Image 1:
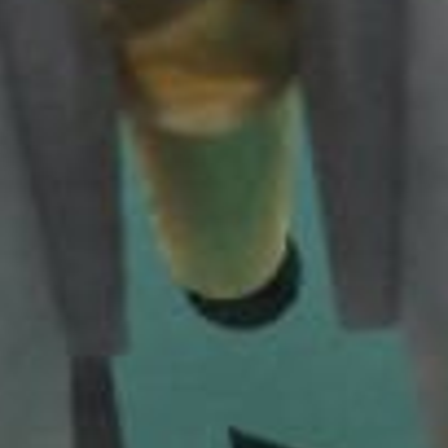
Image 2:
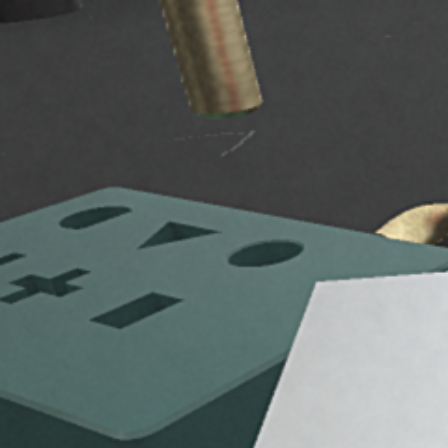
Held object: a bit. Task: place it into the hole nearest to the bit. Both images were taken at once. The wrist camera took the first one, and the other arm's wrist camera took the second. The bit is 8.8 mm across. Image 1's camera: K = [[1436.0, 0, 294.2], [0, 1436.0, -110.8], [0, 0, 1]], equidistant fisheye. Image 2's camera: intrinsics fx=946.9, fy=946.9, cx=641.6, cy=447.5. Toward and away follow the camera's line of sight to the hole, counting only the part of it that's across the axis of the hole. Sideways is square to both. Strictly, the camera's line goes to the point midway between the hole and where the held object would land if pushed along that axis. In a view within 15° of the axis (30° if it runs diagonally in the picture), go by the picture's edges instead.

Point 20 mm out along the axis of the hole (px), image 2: (225,103)
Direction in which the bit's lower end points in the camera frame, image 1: [-0.02, 0.46, 0.89]
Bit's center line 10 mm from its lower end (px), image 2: (206,29)
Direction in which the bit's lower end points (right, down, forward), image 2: [0.04, 0.84, 0.55]
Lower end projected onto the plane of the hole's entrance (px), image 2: (265,247)
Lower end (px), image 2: (228,112)
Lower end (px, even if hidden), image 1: (223,241)
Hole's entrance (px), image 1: (242,270)
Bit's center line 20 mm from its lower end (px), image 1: (215,163)

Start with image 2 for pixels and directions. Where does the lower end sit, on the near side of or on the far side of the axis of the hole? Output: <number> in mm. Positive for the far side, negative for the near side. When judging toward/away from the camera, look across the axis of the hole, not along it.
2.0

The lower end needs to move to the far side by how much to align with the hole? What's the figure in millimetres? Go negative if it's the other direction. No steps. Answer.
-2.0
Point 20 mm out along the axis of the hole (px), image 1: (239,212)
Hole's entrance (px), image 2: (265,252)

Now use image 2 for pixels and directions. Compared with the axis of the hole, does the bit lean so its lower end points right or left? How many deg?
0°
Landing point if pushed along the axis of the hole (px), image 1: (229,290)

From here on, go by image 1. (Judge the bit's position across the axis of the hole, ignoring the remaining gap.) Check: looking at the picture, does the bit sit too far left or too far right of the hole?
Too far left

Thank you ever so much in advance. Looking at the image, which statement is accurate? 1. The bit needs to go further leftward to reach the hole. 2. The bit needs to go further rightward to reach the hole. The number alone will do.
2
